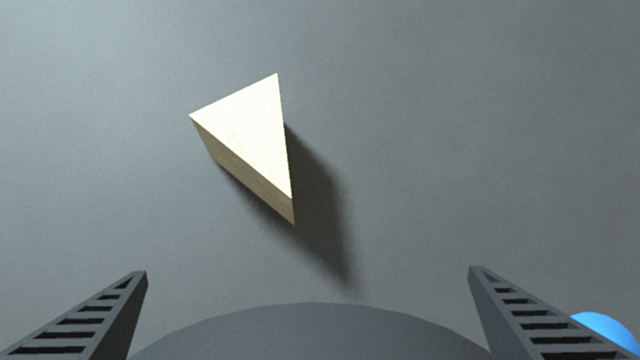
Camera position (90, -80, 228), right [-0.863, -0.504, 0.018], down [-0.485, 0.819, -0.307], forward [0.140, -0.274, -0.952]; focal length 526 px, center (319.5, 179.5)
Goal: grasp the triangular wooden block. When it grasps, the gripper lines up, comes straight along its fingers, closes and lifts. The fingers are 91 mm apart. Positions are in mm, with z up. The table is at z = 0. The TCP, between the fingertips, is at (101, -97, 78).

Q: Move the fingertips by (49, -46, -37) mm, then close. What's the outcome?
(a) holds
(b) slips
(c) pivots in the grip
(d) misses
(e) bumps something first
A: a

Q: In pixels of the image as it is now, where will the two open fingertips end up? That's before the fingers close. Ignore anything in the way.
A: (144, 121) and (379, 119)

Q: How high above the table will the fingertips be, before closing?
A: 41 mm

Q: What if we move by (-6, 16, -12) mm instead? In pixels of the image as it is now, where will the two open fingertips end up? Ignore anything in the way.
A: (144, 340) and (453, 335)

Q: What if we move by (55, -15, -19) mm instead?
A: (56, 163) and (325, 160)

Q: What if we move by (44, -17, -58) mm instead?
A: (124, 205) and (348, 202)

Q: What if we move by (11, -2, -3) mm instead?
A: (123, 252) and (434, 247)

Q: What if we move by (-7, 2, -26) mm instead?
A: (184, 303) and (461, 298)

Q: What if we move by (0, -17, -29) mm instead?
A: (201, 246) and (464, 242)
